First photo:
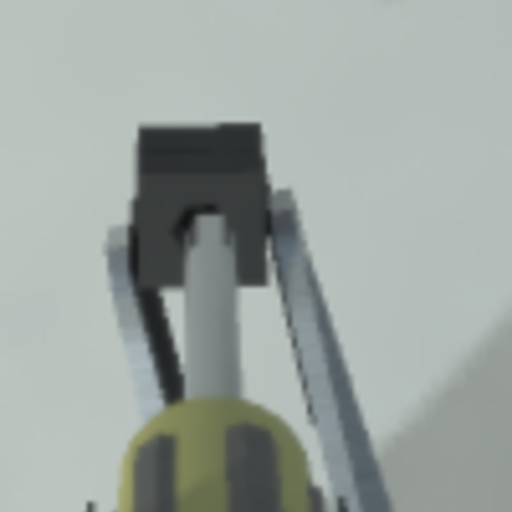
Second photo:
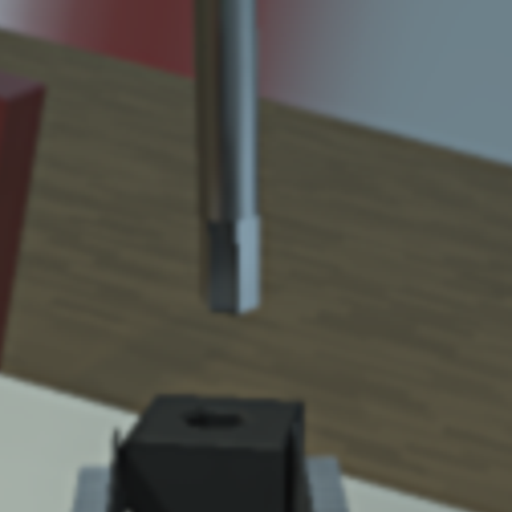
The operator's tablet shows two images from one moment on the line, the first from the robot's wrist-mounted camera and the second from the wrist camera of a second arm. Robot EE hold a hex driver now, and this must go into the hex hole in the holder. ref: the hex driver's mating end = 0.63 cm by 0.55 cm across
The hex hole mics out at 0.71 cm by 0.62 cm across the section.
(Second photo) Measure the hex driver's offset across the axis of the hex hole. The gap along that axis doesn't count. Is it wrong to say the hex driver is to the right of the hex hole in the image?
No
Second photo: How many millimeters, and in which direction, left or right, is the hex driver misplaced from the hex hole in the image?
1 mm, right
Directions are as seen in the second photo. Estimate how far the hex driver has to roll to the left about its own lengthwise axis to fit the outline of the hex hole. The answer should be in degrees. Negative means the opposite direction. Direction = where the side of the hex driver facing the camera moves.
0
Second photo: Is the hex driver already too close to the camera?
No
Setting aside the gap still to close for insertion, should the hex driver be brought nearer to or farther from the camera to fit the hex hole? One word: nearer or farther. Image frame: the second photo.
nearer
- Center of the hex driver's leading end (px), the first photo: (209, 235)
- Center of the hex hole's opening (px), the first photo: (202, 230)
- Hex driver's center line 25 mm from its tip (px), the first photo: (211, 315)
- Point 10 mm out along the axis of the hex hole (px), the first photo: (202, 254)
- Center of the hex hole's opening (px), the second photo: (216, 417)
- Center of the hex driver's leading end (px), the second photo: (229, 306)
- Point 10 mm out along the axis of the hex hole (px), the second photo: (215, 326)
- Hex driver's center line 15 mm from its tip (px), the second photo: (227, 165)
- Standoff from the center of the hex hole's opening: 11 mm
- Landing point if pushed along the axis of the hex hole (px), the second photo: (230, 409)
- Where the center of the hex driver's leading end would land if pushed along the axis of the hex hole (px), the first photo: (208, 208)
